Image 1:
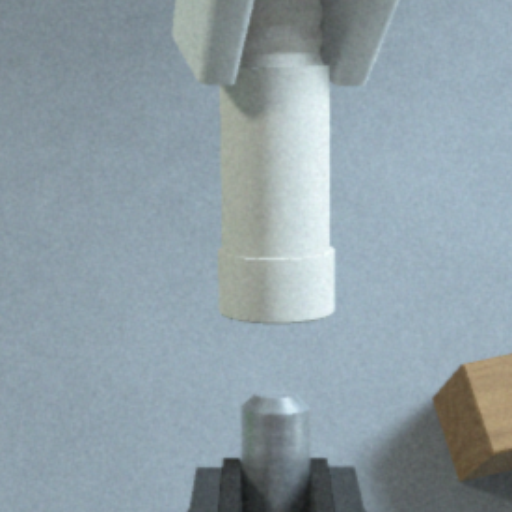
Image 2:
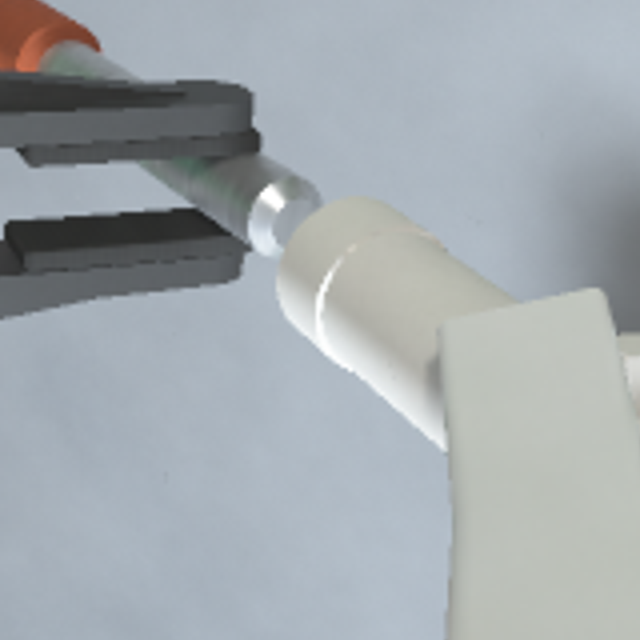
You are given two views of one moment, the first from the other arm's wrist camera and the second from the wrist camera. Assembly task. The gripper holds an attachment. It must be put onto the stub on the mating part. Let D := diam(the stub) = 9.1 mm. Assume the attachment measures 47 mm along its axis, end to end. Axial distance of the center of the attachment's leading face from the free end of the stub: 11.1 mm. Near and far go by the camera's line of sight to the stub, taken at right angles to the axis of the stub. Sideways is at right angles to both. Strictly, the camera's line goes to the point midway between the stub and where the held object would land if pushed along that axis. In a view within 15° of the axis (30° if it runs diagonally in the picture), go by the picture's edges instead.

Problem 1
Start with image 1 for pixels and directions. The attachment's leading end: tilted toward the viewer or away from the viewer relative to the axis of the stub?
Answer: away
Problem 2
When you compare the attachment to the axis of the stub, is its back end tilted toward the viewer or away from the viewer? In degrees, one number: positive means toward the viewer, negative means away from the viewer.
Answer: 5.7
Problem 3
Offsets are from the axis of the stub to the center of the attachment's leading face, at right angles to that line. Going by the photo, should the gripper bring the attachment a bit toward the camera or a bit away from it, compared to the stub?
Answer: A bit away from the camera, 1.4 mm.
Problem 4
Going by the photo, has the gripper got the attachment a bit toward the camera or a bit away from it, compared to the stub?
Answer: A bit toward the camera, 1.4 mm.
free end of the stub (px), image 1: [275, 394]
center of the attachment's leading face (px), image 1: [276, 311]
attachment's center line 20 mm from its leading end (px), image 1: [274, 159]
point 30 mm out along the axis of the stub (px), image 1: [274, 167]
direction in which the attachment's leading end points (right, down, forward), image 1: [0.03, 0.99, 0.16]
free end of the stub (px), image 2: [294, 223]
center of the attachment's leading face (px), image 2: [344, 266]
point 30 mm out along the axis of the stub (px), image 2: [477, 340]
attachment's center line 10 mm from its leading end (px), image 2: [396, 307]
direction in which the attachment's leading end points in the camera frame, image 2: [-0.47, -0.23, 0.85]
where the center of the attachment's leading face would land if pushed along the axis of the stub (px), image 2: [283, 226]
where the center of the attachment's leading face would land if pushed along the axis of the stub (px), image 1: [276, 396]
